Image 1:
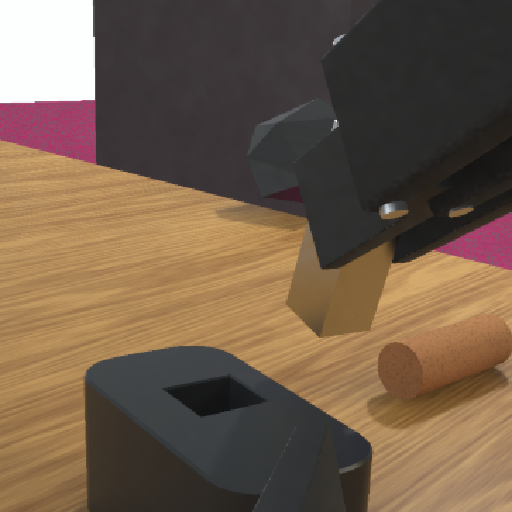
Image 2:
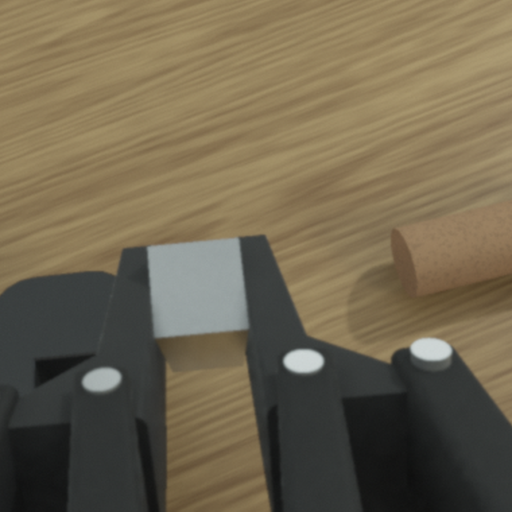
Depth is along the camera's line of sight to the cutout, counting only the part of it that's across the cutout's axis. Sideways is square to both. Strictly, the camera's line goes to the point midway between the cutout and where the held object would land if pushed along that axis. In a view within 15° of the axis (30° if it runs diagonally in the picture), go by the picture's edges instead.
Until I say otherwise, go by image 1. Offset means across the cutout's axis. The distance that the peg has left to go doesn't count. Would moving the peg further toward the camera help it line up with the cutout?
Yes

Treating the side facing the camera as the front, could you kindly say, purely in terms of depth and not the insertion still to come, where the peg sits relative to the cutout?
Behind it

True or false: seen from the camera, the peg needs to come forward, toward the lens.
True

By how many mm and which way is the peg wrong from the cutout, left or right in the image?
23 mm right

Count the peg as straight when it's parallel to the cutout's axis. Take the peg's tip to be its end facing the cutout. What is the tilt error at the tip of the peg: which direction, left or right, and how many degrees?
Left, 10°

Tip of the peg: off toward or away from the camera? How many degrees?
Away, 11°
